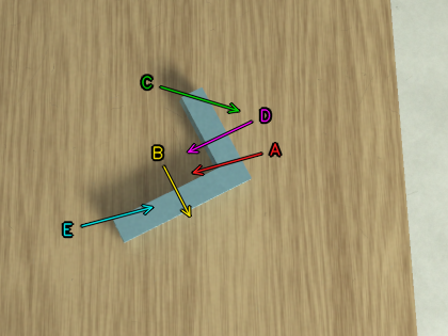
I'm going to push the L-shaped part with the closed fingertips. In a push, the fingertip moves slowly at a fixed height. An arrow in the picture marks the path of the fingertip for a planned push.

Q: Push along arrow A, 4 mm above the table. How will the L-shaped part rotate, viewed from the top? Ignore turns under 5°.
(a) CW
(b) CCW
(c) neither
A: c
